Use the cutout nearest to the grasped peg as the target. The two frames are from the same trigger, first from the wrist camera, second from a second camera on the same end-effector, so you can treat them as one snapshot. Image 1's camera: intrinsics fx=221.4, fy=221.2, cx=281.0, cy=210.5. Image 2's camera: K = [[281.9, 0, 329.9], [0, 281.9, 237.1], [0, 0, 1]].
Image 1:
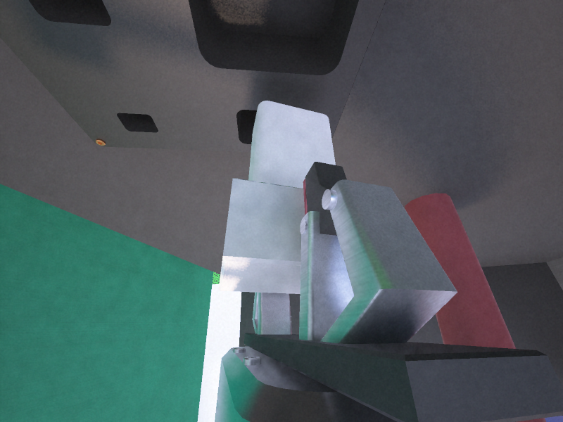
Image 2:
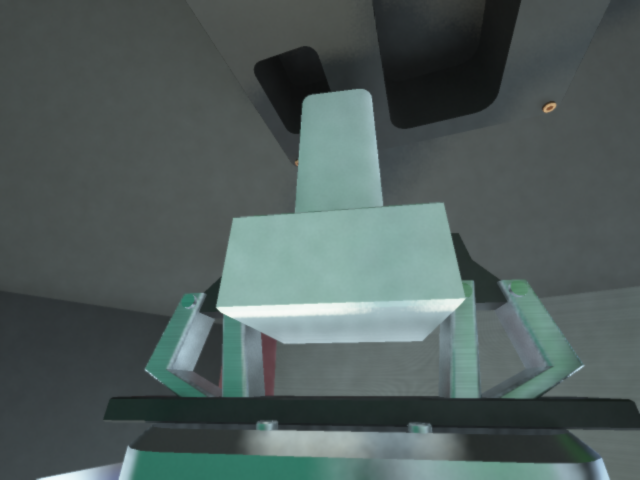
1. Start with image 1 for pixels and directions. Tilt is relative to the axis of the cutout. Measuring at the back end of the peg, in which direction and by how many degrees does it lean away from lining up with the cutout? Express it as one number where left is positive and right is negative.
+2°
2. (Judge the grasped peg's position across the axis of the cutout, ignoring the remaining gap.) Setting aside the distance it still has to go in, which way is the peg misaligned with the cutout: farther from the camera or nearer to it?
Nearer
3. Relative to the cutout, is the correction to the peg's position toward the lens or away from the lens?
Away from the lens
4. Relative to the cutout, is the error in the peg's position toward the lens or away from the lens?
Toward the lens
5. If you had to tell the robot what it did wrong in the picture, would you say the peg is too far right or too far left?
I'd say it's too far right.
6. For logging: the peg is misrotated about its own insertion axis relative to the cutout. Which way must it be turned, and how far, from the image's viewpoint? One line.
counterclockwise 10 degrees
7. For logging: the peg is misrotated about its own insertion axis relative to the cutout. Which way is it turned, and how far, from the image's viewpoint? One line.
clockwise 10 degrees
